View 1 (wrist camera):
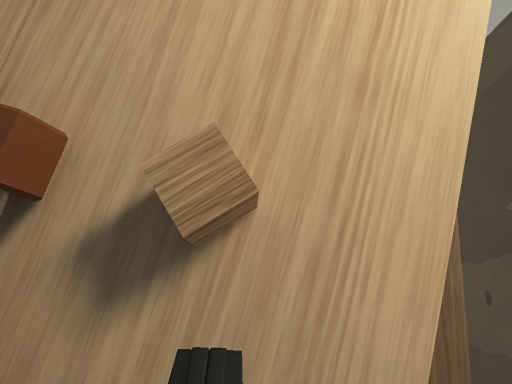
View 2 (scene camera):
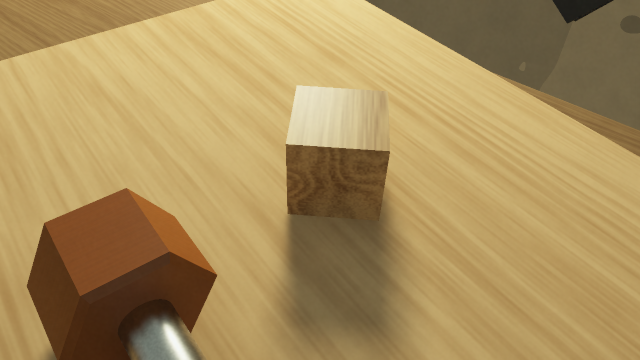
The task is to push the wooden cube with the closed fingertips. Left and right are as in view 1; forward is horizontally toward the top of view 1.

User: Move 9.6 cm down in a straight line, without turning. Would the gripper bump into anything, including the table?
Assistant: No
